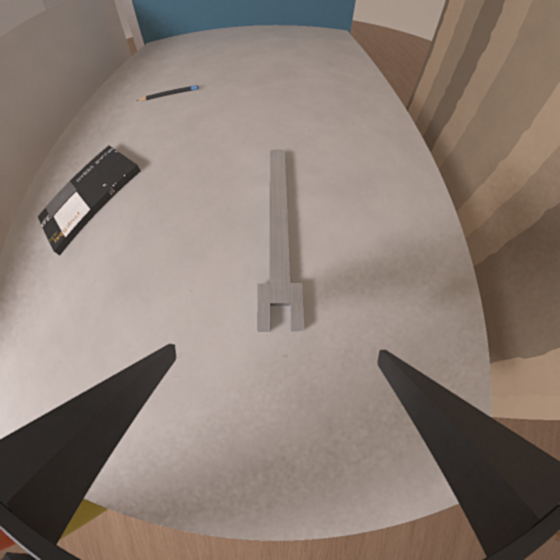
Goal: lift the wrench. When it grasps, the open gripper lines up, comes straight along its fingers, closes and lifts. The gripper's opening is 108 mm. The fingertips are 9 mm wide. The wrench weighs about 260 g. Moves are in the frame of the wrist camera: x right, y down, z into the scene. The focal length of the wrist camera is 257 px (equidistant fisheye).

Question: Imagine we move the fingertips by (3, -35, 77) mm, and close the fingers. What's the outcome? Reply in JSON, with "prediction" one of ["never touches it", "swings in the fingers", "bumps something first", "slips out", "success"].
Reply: {"prediction": "success"}
